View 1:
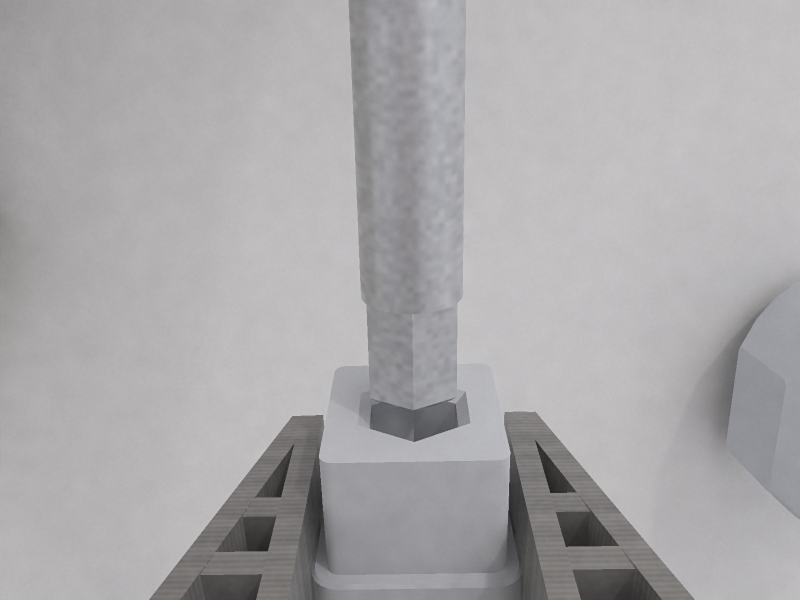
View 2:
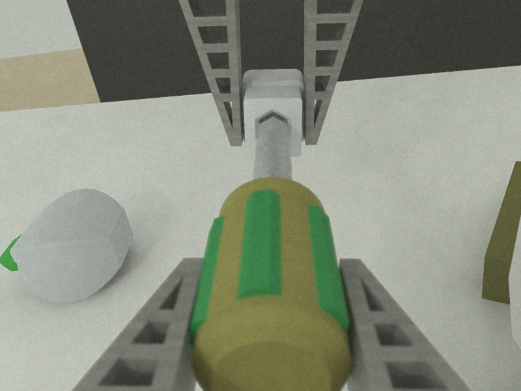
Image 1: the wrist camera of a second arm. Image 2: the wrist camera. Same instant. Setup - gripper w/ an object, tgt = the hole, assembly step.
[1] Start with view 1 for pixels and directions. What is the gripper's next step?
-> It's lined up and straight, so guide it straight in.
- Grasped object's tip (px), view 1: [413, 390]
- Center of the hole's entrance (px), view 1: [413, 407]
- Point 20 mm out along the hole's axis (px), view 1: [409, 207]
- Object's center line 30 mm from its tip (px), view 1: [408, 66]
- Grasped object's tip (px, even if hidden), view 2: [273, 131]
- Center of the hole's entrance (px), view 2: [273, 128]
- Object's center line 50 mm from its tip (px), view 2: [272, 223]
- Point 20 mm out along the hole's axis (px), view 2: [273, 156]
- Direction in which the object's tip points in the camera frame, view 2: [0.03, -0.48, 0.87]
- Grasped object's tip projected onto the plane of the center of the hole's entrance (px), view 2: [273, 128]
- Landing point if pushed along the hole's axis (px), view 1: [413, 407]
